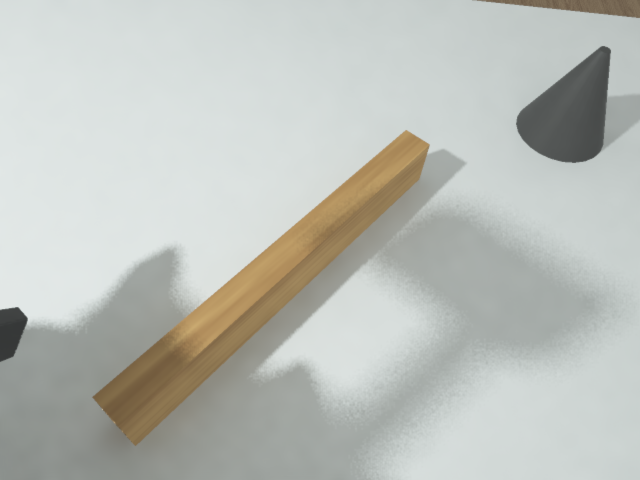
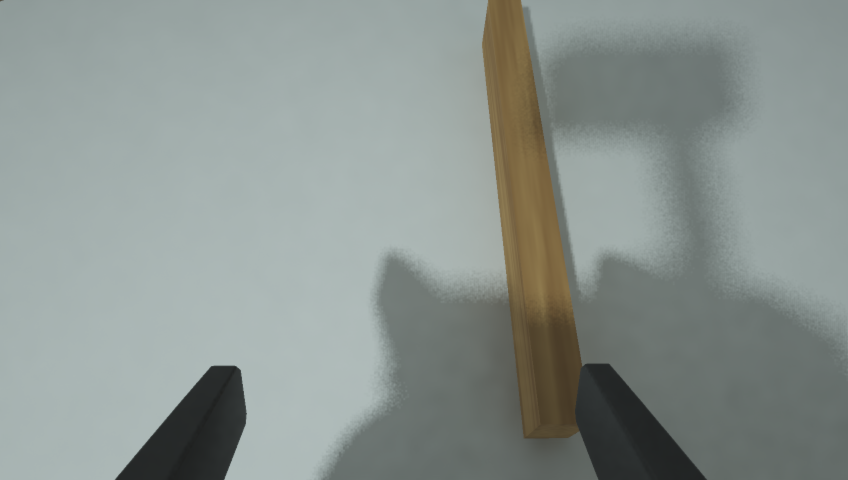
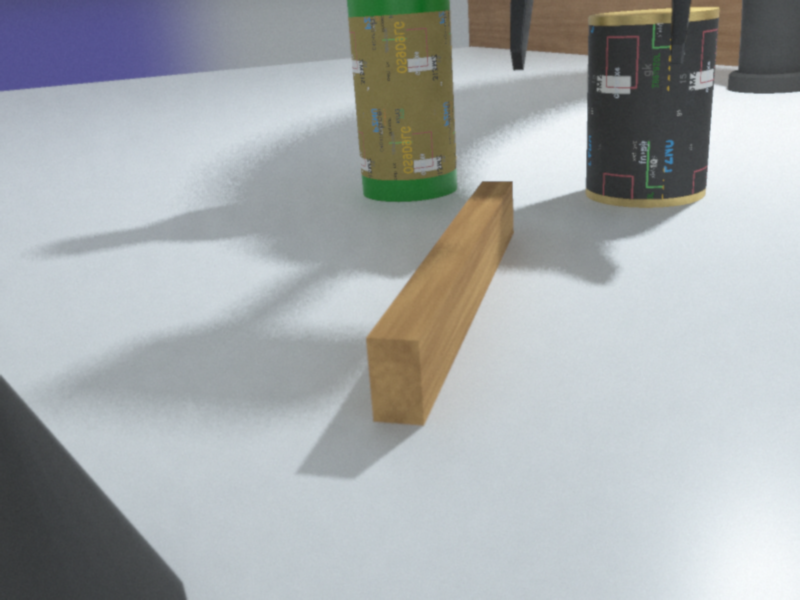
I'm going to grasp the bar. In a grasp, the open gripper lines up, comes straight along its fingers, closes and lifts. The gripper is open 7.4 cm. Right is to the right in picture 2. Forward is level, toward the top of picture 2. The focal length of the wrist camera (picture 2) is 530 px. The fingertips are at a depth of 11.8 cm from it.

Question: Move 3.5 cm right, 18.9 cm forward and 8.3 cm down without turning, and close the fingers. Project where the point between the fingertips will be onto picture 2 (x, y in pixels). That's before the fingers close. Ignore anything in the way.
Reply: (480, 68)

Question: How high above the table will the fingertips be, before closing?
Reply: 0.9 cm

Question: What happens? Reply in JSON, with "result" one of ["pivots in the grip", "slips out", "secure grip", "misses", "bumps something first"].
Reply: {"result": "secure grip"}
